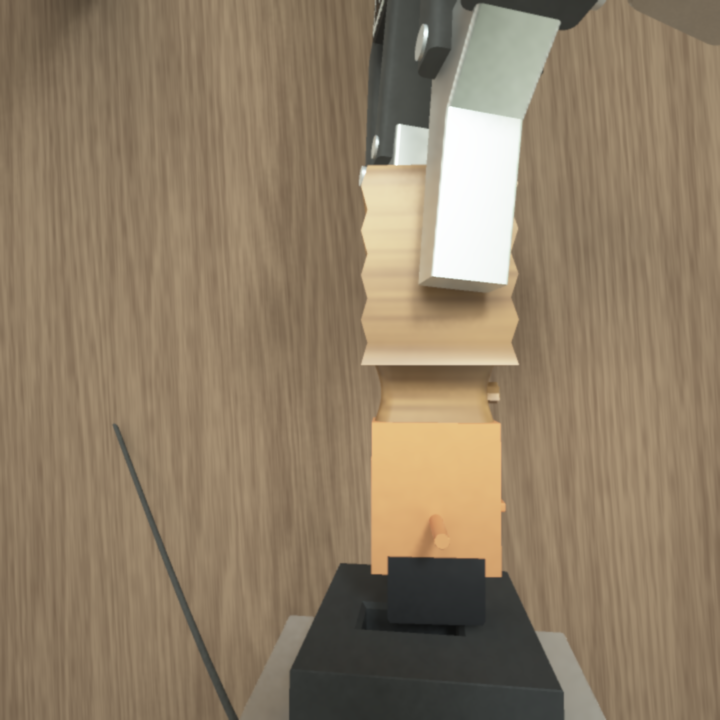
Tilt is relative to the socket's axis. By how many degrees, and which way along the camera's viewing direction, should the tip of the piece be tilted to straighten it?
3° toward the camera
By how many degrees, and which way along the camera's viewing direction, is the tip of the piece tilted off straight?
3° away from the camera
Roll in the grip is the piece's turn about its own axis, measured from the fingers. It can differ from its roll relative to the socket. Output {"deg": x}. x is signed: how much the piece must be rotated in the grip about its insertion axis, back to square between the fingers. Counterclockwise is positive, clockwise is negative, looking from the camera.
{"deg": 13}
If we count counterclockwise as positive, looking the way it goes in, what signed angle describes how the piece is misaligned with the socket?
4°
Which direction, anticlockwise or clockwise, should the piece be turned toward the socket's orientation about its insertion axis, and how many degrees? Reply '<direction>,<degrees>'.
clockwise,4
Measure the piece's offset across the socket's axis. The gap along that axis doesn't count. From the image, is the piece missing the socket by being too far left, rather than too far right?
No
